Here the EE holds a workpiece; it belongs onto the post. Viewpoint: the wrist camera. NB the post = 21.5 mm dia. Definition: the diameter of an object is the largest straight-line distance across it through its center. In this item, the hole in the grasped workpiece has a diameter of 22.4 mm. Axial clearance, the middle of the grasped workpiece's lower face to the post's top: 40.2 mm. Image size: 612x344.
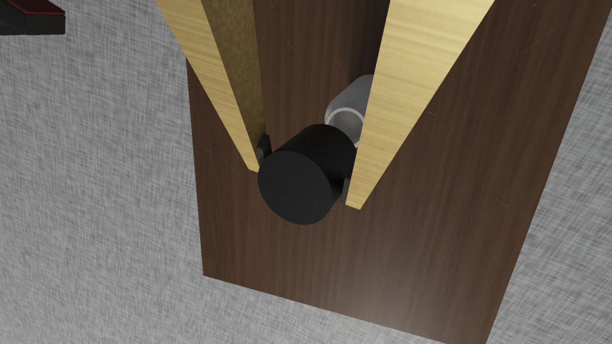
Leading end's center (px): (325, 157)
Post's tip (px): (345, 128)
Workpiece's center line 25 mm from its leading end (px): (295, 186)
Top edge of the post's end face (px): (346, 107)
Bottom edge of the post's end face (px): (344, 148)
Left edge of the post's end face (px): (325, 126)
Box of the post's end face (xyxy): [325, 107, 367, 148]
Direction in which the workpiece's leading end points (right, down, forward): [0.43, -0.42, 0.80]
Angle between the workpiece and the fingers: 60°
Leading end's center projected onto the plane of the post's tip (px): (346, 128)
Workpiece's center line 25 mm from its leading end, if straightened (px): (305, 183)
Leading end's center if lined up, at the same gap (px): (324, 157)

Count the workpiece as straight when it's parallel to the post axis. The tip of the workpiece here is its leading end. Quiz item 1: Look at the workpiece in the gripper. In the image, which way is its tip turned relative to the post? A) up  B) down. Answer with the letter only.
A

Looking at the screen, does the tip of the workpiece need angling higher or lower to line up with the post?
Lower
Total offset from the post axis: 0.2 mm
